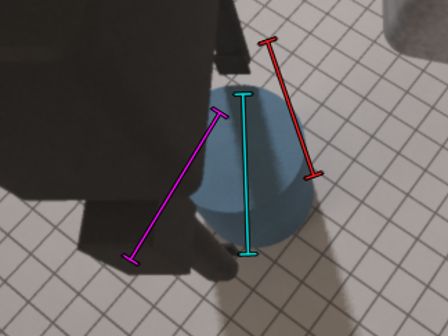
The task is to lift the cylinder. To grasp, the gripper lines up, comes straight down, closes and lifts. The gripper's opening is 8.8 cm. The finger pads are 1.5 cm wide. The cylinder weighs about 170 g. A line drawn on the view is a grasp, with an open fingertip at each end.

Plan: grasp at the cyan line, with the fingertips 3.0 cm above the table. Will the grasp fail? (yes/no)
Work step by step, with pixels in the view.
Open fingertips: (243, 94) and (248, 254)
Way in: clear.
The fingers overlap it by 3.2 cm from their tips.
Width at the pads: 6.2 cm
Once gripped, the pads press on it head-on.
Weight: about 170 g
Center of mass: (247, 171), 0.2 cm horizontally from the middle of where it's gripped
The pads can hold that.
Answer: no
